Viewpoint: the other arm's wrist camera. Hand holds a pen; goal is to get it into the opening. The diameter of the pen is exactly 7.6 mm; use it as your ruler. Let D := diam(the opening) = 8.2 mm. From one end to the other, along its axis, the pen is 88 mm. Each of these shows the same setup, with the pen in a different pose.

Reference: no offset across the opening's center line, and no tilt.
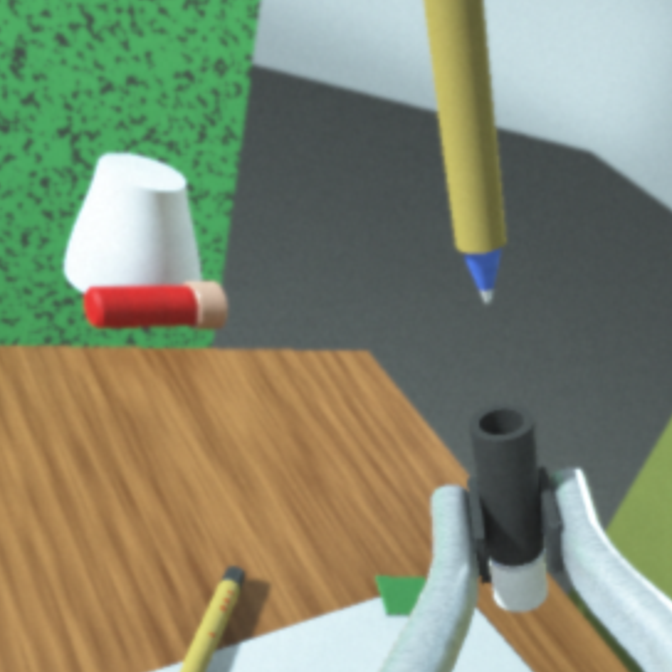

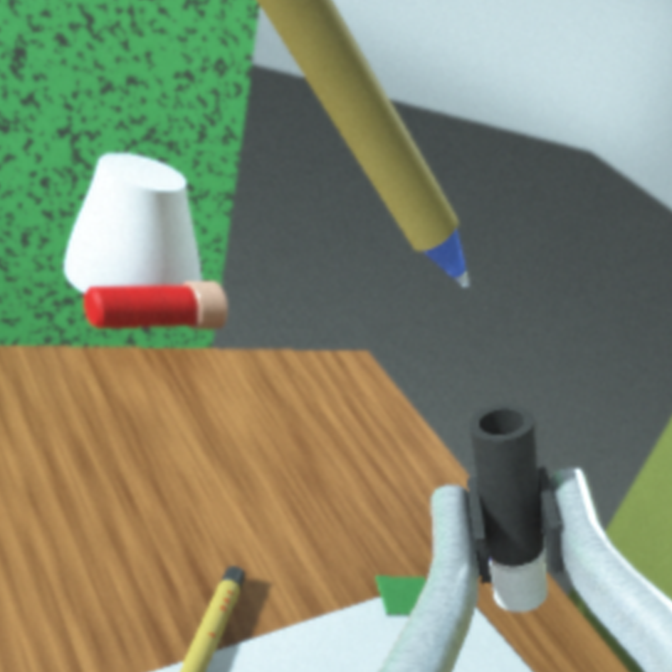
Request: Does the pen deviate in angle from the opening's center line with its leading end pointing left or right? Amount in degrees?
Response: right, 22.0 degrees
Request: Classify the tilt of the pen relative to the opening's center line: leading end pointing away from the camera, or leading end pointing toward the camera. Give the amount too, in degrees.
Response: away, 5.9 degrees
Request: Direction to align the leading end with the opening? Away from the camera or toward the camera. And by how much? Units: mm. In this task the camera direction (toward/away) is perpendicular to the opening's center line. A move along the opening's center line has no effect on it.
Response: away, 1.8 mm
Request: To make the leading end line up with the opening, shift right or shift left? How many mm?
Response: right, 3.0 mm

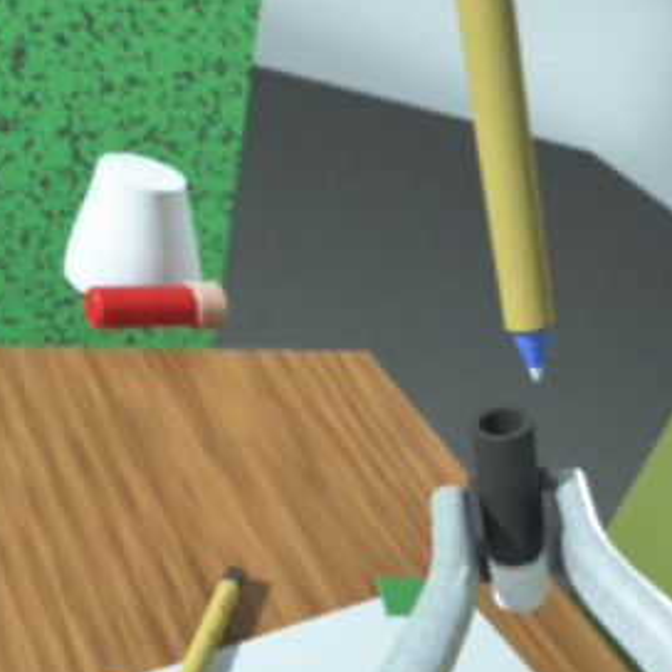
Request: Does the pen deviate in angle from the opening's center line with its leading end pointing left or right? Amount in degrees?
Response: right, 3.2 degrees
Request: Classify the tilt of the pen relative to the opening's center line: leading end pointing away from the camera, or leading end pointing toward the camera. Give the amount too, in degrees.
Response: toward, 10.1 degrees
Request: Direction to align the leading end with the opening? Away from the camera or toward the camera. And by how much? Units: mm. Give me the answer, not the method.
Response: away, 6.0 mm
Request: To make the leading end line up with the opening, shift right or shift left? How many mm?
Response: left, 6.8 mm

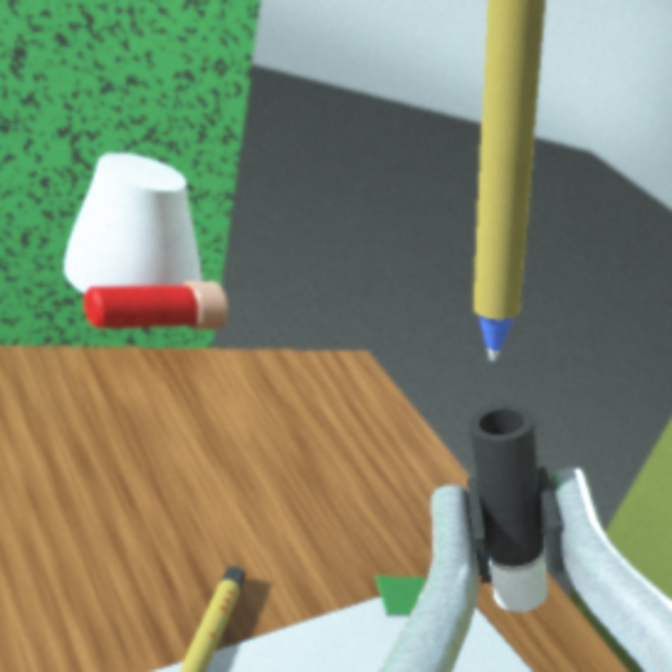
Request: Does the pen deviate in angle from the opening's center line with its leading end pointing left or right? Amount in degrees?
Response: left, 9.3 degrees
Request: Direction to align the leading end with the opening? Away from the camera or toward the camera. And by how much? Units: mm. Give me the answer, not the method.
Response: toward, 3.7 mm
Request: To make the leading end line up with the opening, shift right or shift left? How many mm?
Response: right, 0.2 mm

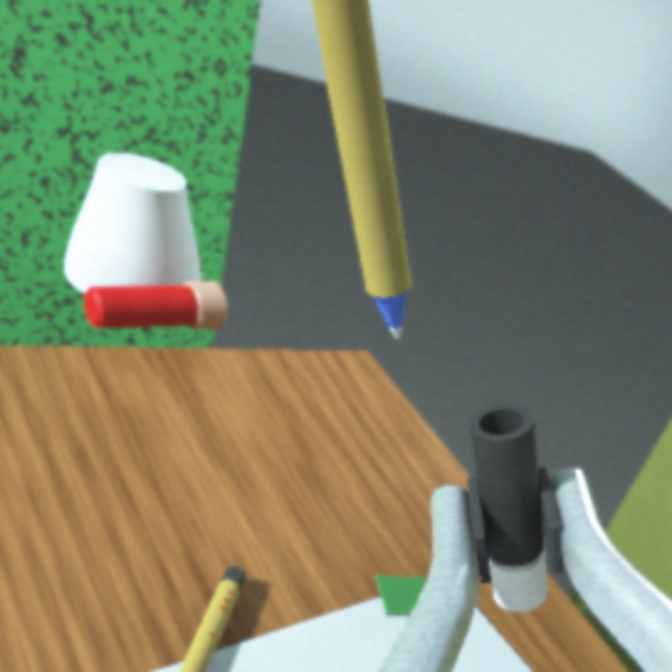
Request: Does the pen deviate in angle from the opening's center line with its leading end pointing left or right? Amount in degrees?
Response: left, 1.8 degrees
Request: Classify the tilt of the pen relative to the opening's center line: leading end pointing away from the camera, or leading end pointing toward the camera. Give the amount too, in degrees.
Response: away, 1.3 degrees
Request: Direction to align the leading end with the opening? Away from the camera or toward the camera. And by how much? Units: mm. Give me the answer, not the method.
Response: toward, 11.2 mm
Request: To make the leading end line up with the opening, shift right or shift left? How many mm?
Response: right, 15.8 mm

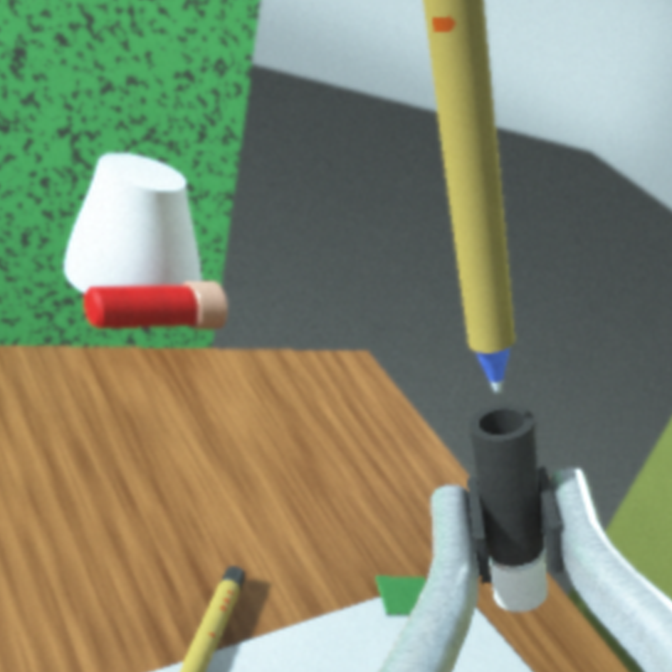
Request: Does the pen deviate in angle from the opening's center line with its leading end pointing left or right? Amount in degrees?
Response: left, 0.1 degrees
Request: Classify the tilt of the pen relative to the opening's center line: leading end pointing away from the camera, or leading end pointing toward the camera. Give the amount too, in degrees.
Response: away, 0.2 degrees
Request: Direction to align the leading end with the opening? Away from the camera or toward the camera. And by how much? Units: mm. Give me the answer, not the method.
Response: away, 1.4 mm

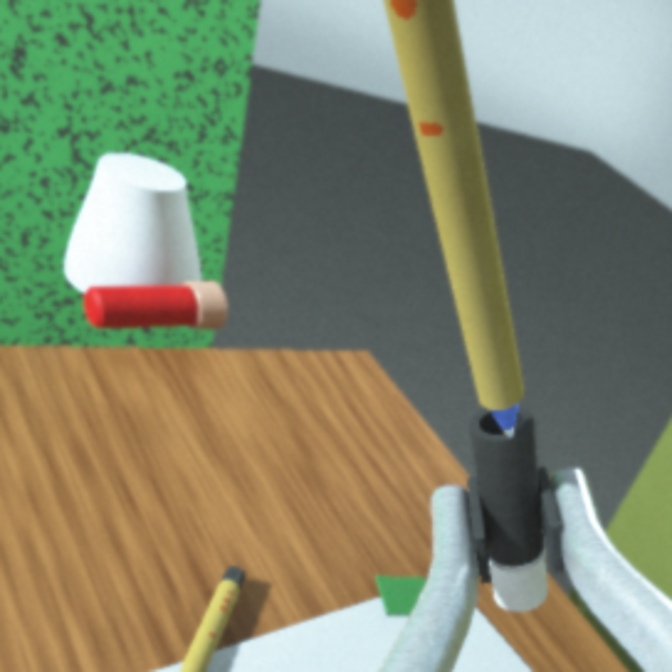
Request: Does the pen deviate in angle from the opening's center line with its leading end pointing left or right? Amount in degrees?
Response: right, 4.3 degrees
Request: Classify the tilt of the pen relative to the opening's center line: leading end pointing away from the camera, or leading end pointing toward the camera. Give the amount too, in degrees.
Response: away, 8.9 degrees
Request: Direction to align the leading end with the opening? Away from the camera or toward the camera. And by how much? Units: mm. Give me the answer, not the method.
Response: away, 4.9 mm
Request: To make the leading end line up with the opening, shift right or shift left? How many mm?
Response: left, 1.3 mm

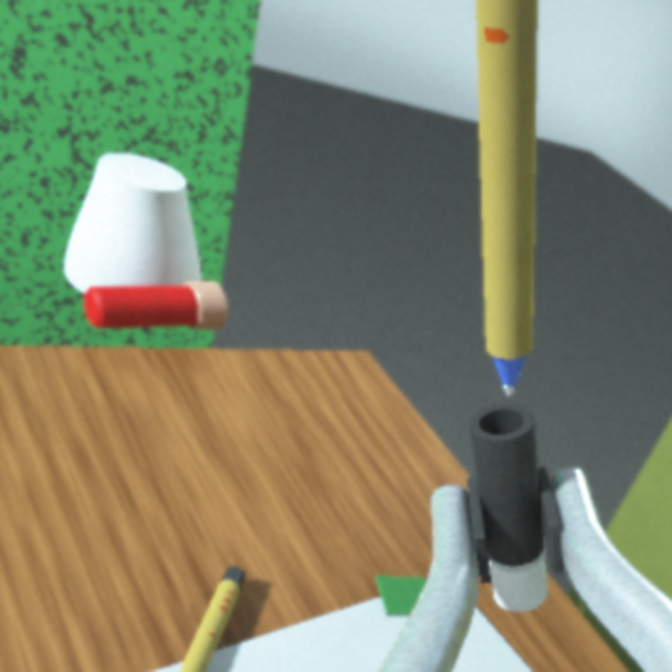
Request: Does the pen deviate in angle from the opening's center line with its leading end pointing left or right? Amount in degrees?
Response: left, 4.5 degrees
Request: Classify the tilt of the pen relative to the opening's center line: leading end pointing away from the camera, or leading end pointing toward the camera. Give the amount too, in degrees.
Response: away, 3.2 degrees
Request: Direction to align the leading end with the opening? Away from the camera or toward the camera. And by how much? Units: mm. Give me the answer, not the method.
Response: away, 1.3 mm
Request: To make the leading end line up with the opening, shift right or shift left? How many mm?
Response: left, 2.0 mm
